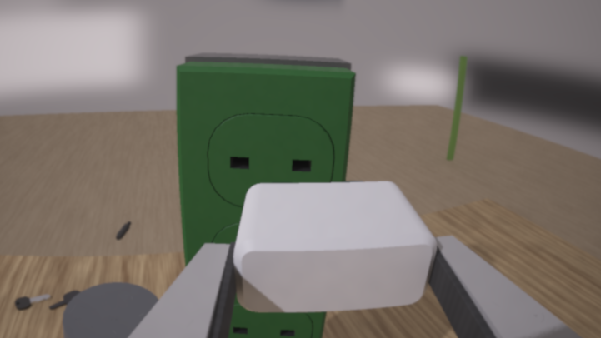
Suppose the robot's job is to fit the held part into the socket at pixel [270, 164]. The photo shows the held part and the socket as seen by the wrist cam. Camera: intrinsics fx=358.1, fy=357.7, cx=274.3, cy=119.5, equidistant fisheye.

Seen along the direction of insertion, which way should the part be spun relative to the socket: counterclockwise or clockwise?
It should be spun clockwise.
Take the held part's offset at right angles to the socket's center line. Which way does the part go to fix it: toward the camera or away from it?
Toward the camera, 2 mm.
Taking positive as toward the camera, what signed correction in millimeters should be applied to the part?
+2 mm
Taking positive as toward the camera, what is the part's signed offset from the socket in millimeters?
-2 mm
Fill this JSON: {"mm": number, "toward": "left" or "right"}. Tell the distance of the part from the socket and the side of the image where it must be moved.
{"mm": 15, "toward": "left"}
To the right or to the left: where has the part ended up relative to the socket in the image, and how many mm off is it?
To the right, 15 mm
